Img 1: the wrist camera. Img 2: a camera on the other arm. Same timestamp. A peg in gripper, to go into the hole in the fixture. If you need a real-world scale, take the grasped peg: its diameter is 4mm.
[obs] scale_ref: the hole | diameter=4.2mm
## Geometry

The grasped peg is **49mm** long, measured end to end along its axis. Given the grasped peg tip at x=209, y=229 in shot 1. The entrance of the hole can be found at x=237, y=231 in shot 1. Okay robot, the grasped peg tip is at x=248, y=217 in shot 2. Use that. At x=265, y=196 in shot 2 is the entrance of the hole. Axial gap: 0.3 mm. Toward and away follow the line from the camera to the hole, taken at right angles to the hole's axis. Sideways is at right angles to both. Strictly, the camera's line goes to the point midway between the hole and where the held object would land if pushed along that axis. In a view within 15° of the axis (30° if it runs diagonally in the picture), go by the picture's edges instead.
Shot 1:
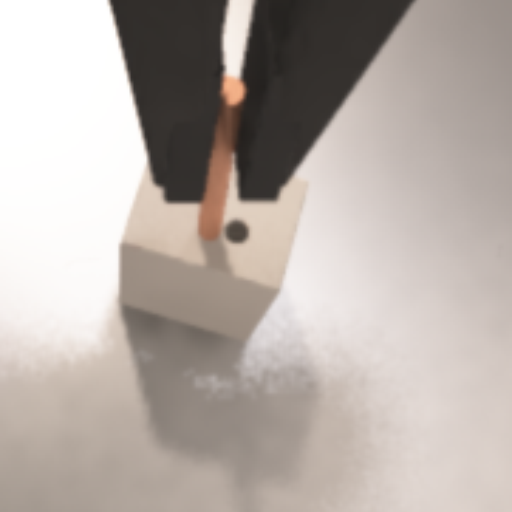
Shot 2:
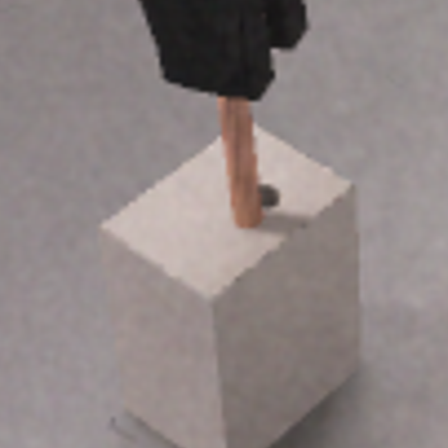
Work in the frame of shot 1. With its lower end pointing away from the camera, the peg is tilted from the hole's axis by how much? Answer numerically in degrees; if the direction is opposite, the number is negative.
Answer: +1
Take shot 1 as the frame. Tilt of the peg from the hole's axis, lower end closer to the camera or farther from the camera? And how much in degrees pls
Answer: 1° farther
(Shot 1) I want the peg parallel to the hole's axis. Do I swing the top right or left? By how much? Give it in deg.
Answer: 3° right
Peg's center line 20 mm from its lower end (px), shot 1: x=215, y=184
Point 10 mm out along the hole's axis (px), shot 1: x=245, y=210
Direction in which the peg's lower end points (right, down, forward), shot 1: [0.10, 0.18, 0.98]
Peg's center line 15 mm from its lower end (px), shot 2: x=239, y=143
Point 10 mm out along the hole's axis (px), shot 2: x=261, y=145
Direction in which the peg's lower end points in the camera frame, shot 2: [-0.06, 0.71, 0.70]
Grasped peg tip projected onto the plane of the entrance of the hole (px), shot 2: x=248, y=219
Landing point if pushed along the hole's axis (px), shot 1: x=209, y=230
